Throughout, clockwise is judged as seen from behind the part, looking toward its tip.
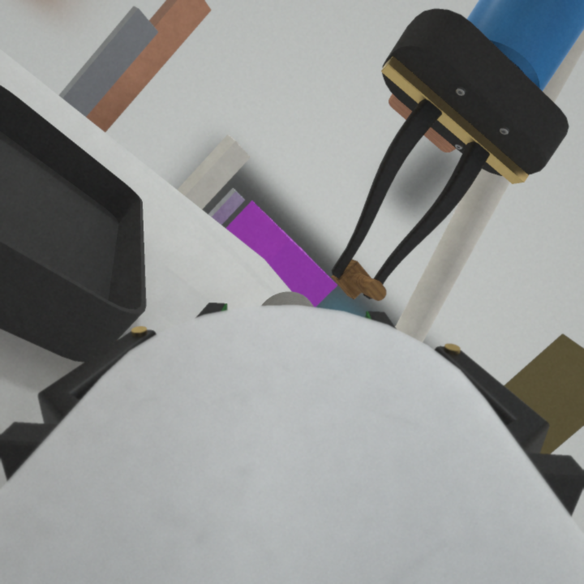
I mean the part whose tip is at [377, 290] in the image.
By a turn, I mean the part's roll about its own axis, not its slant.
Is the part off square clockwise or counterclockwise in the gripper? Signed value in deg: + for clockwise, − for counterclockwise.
-14.6
